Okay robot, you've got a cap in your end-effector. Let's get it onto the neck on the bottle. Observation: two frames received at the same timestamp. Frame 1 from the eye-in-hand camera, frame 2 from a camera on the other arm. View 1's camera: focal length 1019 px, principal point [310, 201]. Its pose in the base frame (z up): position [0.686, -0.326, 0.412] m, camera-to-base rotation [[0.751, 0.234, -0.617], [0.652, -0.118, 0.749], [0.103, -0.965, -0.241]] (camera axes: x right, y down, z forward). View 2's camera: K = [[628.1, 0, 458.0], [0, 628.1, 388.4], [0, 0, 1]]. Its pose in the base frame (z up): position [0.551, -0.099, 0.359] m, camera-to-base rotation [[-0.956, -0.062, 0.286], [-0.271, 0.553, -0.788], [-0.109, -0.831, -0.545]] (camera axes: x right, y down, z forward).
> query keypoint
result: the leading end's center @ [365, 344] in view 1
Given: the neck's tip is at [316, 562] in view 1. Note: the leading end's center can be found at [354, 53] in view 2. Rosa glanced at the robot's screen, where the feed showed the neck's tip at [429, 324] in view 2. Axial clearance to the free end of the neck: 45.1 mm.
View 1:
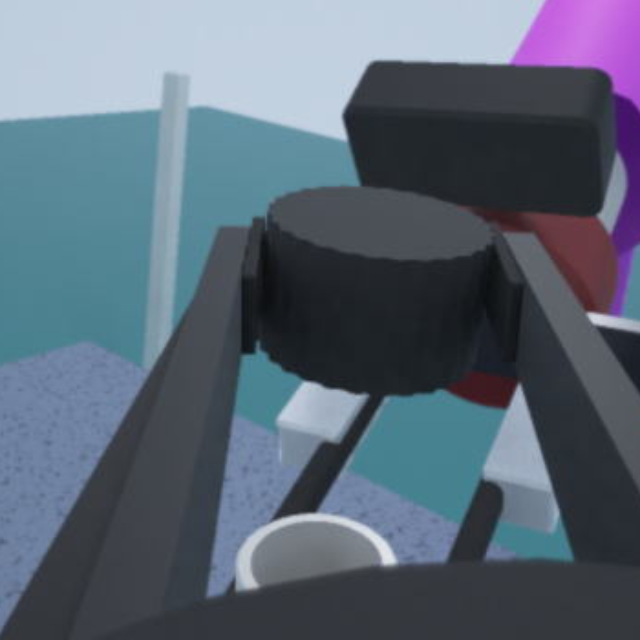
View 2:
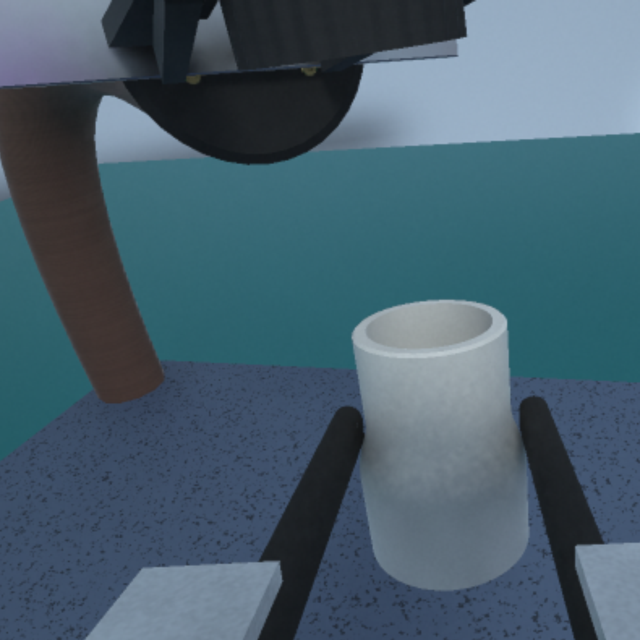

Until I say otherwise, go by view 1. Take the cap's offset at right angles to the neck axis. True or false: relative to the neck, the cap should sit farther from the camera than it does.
True
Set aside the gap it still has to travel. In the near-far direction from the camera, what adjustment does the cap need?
Move it farther from the camera.
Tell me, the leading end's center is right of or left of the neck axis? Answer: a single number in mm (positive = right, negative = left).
7
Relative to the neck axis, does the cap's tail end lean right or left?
Right
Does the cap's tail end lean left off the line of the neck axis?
No
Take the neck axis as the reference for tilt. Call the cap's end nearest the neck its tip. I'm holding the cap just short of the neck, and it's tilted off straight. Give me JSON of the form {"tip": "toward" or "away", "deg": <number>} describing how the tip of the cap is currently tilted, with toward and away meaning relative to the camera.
{"tip": "toward", "deg": 3}
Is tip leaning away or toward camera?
toward
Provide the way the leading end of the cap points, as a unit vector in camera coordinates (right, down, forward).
[-0.10, 0.95, 0.30]
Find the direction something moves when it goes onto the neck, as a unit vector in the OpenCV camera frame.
[-0.02, 0.94, 0.34]
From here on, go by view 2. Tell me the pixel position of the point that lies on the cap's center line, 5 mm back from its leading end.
[347, 15]
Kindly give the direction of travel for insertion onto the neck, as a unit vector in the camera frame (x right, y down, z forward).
[0.08, 0.89, 0.44]
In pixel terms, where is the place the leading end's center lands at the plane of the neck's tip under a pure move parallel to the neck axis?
[390, 327]
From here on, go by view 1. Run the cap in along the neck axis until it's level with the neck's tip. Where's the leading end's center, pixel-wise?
[355, 573]
